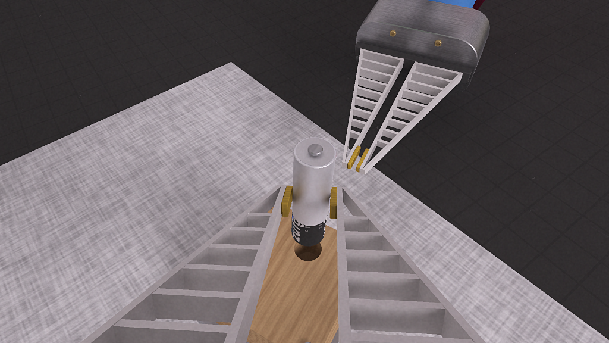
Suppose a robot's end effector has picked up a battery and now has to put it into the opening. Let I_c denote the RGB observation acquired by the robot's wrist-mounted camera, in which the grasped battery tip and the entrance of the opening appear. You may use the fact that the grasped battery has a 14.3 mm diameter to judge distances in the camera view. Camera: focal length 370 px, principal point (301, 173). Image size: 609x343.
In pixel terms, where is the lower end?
(307, 232)
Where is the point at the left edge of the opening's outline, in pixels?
(294, 248)
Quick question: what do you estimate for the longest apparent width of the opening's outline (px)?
28 px
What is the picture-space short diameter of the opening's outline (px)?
24 px
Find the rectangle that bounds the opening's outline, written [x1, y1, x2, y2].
[294, 236, 321, 261]
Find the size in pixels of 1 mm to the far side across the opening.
1.6
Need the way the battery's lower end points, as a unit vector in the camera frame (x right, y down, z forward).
[-0.04, 0.65, 0.76]
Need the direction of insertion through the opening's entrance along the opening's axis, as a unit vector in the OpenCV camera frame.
[0.01, 0.66, 0.76]
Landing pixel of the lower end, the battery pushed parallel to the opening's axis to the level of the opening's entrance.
(307, 273)
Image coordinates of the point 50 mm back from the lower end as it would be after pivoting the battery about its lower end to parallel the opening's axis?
(308, 151)
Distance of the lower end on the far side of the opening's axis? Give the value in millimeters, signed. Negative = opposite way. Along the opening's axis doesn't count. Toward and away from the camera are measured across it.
-14.3
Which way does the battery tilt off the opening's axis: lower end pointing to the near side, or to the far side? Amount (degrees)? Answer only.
0°
